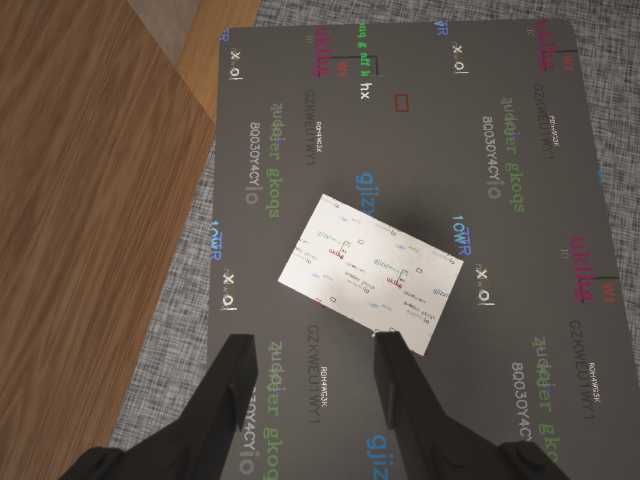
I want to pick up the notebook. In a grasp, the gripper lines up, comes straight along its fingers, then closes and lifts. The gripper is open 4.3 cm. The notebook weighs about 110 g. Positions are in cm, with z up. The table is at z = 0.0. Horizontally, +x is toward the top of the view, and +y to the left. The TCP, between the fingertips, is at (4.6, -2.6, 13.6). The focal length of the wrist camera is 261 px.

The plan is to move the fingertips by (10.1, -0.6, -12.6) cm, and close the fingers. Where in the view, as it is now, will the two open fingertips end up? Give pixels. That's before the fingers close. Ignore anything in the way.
(302, 195) and (350, 194)

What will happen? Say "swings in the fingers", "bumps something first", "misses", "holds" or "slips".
slips
